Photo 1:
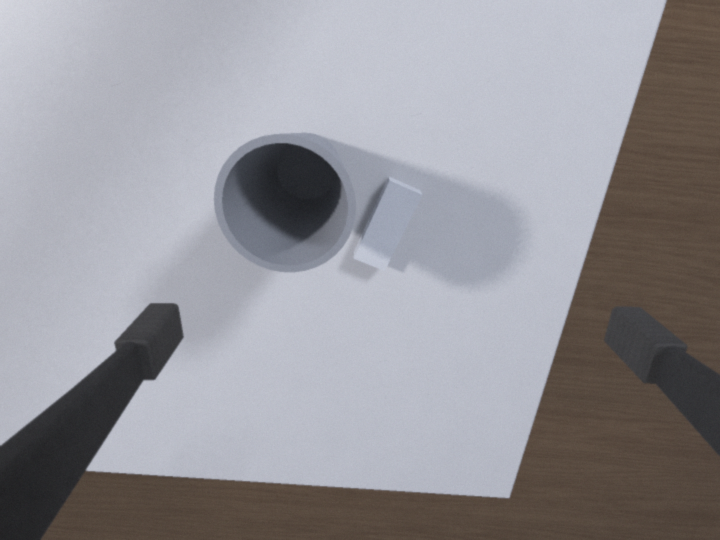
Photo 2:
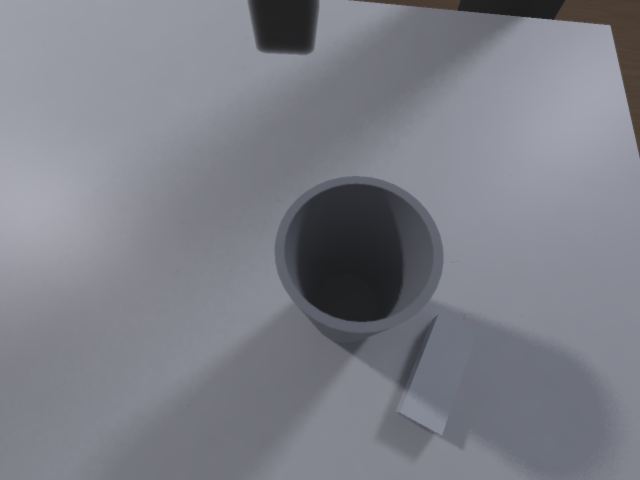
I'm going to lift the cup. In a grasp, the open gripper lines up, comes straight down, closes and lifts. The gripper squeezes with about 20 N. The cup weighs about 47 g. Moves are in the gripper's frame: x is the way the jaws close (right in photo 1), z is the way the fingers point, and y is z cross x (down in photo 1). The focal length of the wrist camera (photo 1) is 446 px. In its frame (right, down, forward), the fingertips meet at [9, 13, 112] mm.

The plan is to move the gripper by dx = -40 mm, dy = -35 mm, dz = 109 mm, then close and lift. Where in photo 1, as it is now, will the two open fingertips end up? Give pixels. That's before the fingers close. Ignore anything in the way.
[169, 127] and [410, 130]

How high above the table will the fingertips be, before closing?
67 mm

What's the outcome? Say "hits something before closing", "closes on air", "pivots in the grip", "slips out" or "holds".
slips out
